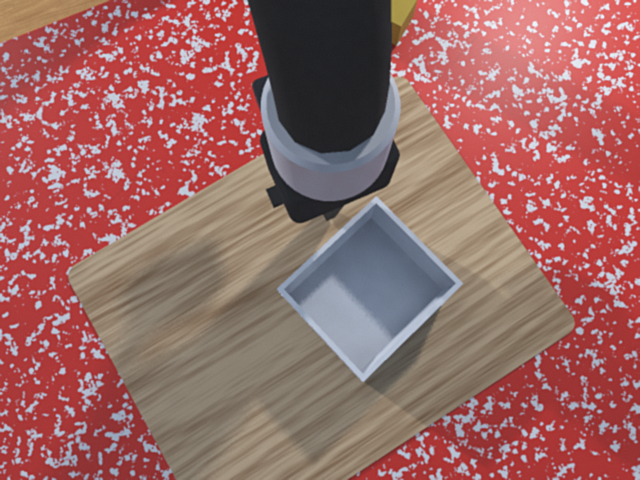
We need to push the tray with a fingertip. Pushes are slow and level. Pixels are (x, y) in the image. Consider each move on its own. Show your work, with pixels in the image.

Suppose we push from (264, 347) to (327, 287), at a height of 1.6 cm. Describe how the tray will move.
Center of mass: (366, 290)
Looking along the push, its line passes 2.5 cm left of the center of mass.
Pushing on the left turns it clockwise.
Answer: It slides, and turns clockwise by about 20° (seen from above).

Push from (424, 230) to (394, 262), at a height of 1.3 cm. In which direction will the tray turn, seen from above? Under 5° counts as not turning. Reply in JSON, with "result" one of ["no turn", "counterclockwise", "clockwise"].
Center of mass: (366, 290)
The line of the push goes through the center of mass.
That leaves almost no lever to turn it.
Answer: {"result": "no turn"}

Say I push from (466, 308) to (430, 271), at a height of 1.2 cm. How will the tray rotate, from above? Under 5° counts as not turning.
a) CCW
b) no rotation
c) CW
Center of mass: (366, 290)
Looking along the push, its line passes 5.3 cm right of the center of mass.
Pushing on the right turns it counterclockwise.
Answer: a

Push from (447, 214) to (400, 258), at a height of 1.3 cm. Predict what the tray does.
Center of mass: (366, 290)
The line of the push goes through the center of mass.
That leaves almost no lever to turn it.
Answer: It slides along with almost no turn.

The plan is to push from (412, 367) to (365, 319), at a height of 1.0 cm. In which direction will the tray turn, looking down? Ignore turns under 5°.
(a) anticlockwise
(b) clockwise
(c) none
Center of mass: (366, 290)
Looking along the push, its line passes 1.6 cm left of the center of mass.
Pushing on the left turns it clockwise.
Answer: b
